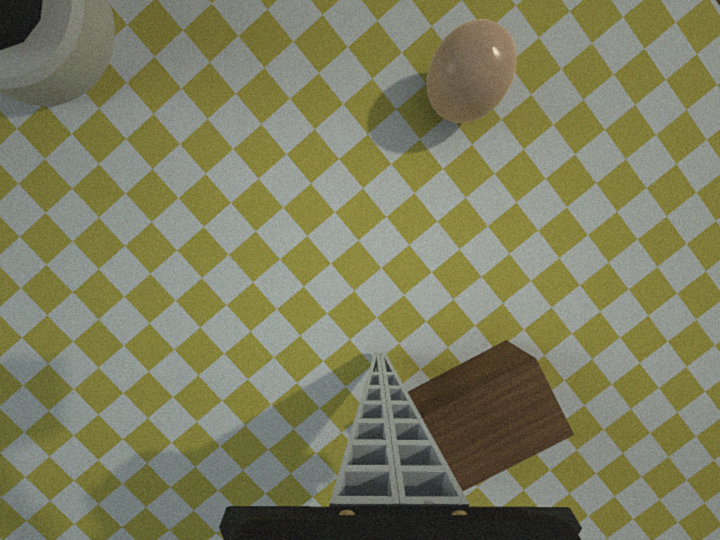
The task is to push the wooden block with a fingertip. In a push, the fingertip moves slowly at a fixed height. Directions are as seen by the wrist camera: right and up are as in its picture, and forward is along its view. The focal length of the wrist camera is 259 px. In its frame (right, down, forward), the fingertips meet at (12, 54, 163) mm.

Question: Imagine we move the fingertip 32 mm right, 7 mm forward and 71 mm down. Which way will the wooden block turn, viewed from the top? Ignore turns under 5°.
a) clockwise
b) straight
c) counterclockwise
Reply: c

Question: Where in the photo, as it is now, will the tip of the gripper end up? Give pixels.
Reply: (427, 462)

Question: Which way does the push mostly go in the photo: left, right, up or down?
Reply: down

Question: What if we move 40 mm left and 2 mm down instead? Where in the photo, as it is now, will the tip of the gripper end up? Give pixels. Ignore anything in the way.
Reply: (315, 359)

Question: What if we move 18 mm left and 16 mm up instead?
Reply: (350, 330)
